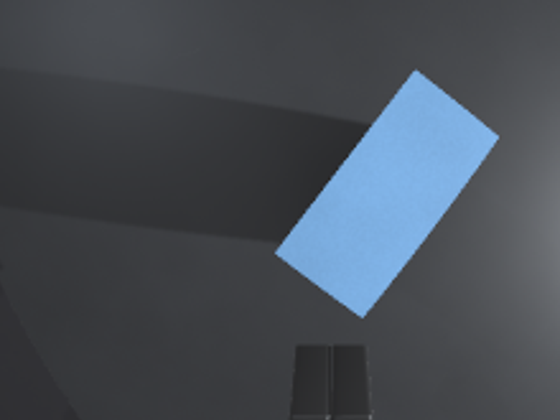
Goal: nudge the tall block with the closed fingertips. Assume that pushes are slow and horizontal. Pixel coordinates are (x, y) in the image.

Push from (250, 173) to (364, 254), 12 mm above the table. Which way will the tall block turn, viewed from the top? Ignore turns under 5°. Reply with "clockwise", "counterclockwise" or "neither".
counterclockwise
